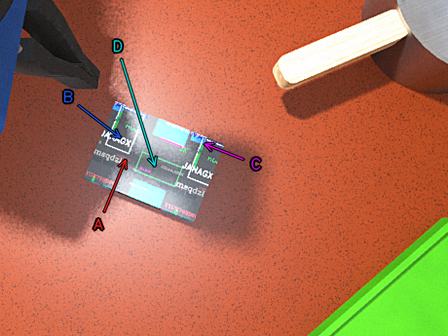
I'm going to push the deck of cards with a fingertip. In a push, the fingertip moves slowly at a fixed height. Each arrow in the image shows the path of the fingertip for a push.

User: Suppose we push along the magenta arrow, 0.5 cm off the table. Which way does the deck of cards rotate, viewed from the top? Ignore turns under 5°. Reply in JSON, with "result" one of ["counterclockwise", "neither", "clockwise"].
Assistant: {"result": "counterclockwise"}
